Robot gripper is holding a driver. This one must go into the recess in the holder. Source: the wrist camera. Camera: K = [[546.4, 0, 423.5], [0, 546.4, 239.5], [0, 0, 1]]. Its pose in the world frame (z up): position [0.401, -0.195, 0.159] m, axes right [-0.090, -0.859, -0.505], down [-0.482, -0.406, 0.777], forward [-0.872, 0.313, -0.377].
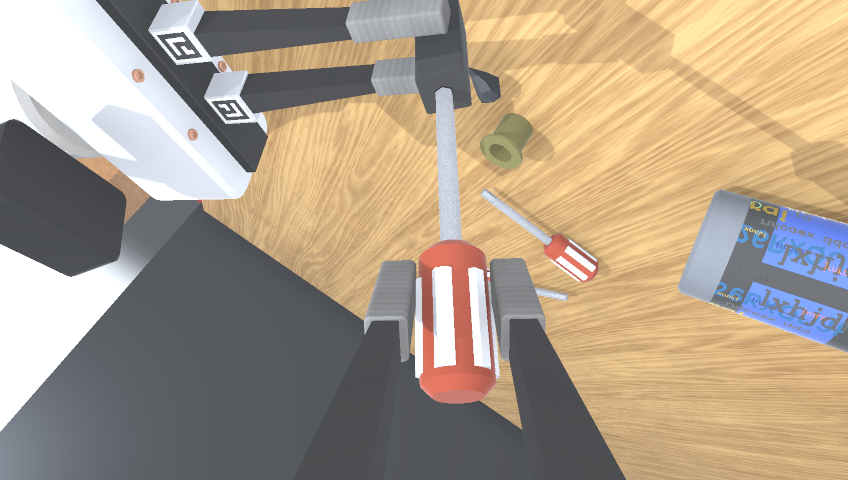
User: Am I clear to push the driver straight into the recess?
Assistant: Yes. It's lined up and straight, so push it straight in.
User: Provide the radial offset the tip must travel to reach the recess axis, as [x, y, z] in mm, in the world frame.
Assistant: [-0.2, 0.0, 0.0]
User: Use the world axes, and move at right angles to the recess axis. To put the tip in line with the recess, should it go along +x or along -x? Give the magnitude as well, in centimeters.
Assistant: 0.02 cm -x
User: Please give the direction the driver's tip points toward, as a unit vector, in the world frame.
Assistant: [-0.02, 0.52, -0.85]
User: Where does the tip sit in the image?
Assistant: [444, 92]
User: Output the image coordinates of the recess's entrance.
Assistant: [444, 92]
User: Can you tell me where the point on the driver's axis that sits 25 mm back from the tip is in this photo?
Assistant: [446, 150]
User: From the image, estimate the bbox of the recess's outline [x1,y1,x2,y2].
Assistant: [434, 85, 453, 99]
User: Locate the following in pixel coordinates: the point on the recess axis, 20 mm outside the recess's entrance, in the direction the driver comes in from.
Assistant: [446, 138]
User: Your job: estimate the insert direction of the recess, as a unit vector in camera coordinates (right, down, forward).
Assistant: [-0.02, -0.86, 0.51]
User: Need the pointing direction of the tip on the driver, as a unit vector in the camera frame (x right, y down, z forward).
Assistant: [-0.02, -0.86, 0.51]
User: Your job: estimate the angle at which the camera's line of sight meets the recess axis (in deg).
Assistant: 45
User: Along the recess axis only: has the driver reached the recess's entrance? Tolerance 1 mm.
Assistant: yes
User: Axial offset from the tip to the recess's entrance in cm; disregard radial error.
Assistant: 0.02 cm
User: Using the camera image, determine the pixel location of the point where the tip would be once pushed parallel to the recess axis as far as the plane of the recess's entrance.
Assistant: [444, 92]
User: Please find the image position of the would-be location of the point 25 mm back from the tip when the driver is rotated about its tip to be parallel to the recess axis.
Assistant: [446, 150]
